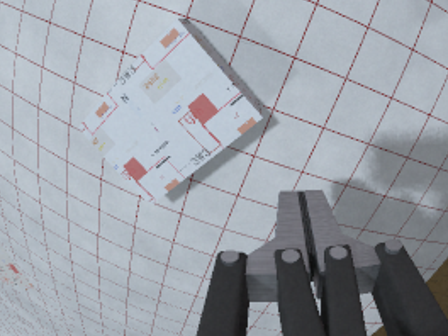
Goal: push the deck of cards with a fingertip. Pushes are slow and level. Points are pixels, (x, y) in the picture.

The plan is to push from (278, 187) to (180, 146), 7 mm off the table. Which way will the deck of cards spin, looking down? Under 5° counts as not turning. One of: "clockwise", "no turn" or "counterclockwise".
clockwise
